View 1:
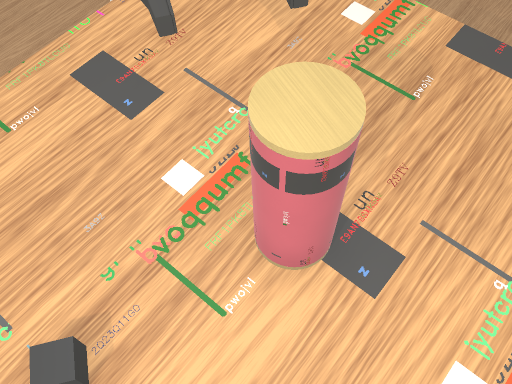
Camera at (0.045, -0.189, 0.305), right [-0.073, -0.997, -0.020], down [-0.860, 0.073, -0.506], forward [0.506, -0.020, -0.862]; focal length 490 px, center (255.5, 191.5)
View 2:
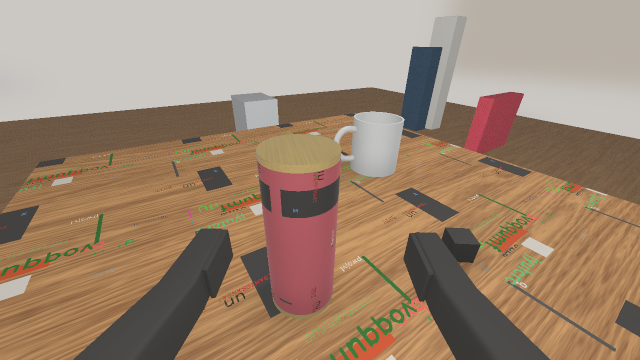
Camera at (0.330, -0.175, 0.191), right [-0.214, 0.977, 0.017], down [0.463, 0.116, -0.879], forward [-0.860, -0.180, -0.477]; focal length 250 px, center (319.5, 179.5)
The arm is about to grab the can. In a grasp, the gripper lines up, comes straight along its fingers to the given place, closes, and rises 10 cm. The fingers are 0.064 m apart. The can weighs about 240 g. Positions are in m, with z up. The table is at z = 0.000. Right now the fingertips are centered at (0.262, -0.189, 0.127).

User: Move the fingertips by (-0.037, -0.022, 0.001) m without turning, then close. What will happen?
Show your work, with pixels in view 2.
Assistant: Open fingertips: (229, 183) and (355, 186)
Their height above the table: 0.128 m
Way in: clear.
Between the pads: nothing. They close 0.011 m short of it.
Answer: The fingers miss it, and close on air.
